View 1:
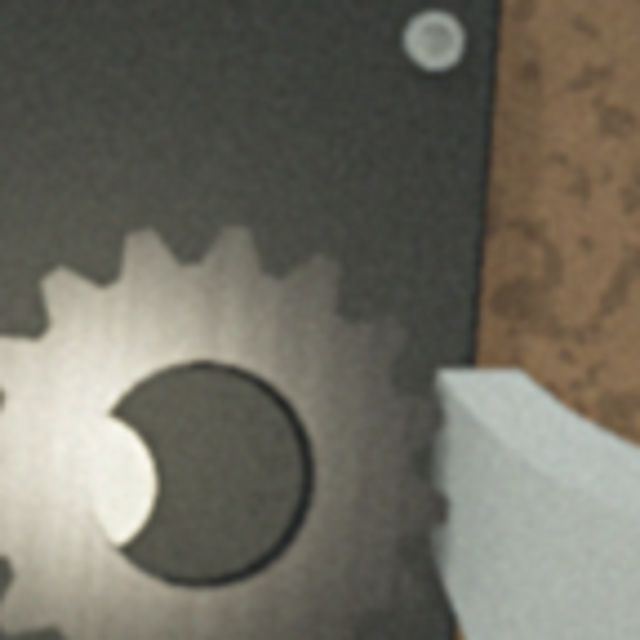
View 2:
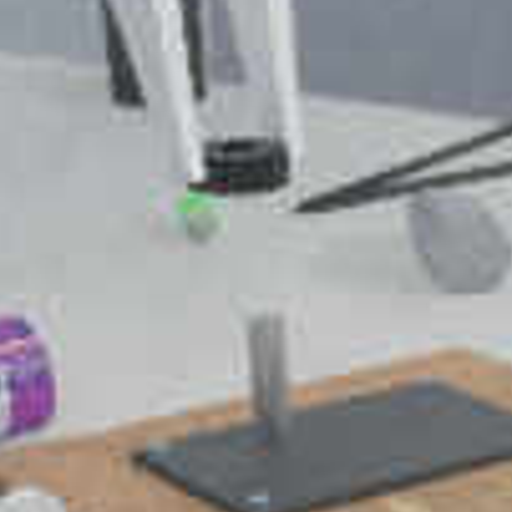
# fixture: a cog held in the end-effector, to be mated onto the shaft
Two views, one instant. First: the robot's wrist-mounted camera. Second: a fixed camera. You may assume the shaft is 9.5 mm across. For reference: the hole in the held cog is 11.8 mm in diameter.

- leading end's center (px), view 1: (195, 472)
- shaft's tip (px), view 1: (83, 483)
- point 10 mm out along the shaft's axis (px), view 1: (84, 487)
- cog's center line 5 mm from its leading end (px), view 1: (198, 473)
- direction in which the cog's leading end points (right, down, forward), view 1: [-0.02, 0.01, 1.00]
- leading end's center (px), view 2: (238, 185)
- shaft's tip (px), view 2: (265, 317)
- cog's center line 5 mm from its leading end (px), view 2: (236, 165)
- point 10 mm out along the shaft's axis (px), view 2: (262, 279)
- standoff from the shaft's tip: 35.7 mm
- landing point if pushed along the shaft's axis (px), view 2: (249, 323)
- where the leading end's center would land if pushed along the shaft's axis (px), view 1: (170, 462)
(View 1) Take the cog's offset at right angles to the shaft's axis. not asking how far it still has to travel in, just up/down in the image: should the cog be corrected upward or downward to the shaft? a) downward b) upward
a
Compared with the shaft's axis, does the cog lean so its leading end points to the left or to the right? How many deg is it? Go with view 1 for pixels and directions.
1° right
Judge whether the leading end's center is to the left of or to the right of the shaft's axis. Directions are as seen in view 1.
right
